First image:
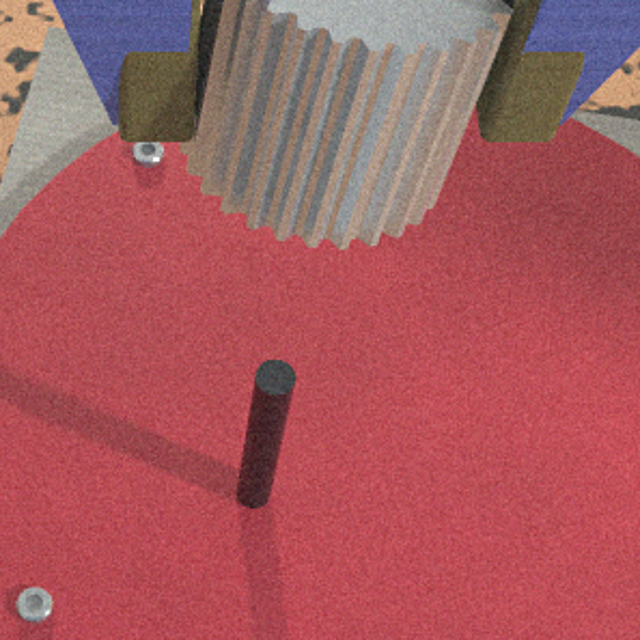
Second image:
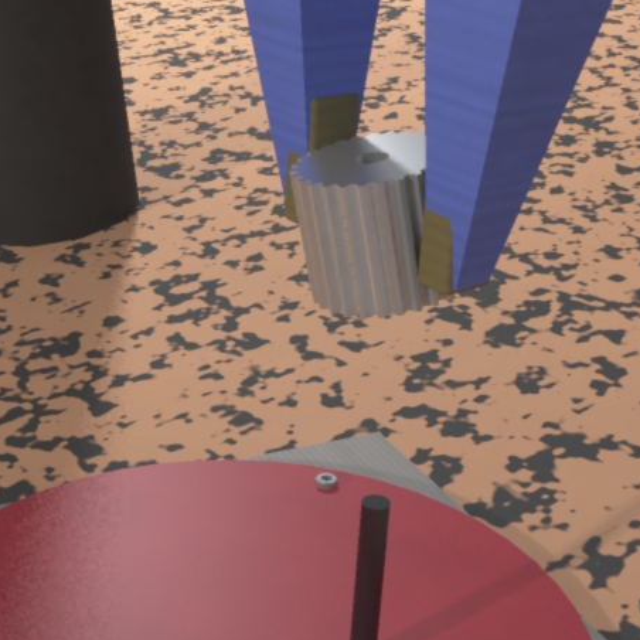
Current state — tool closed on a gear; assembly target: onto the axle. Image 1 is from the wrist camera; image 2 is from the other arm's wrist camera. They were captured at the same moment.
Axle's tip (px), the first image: [275, 377]
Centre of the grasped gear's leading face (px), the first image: [310, 153]
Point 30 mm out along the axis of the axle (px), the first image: [301, 239]
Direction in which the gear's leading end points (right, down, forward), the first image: [-0.12, 0.56, 0.82]
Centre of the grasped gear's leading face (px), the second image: [391, 283]
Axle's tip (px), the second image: [376, 501]
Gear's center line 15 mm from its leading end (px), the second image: [378, 199]
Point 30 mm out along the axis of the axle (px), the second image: [389, 350]
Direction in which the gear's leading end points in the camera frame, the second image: [0.15, 0.89, 0.43]
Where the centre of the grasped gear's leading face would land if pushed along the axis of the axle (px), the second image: [371, 505]
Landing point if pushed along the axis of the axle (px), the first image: [271, 367]

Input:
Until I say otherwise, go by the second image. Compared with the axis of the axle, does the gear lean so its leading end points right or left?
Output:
Right

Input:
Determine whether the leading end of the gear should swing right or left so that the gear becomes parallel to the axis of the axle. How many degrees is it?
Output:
13 degrees left

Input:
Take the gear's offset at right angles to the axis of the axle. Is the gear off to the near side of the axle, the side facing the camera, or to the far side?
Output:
near

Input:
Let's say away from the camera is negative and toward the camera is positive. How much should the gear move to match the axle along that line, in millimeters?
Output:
-1.3 mm

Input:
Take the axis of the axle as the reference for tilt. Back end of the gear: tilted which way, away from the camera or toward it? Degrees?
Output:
Toward the camera, 2°

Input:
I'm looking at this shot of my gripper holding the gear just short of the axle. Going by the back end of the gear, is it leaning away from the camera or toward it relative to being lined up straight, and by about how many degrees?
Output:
Toward the camera, 2°

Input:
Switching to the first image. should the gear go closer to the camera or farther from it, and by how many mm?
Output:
closer to the camera, 1.3 mm
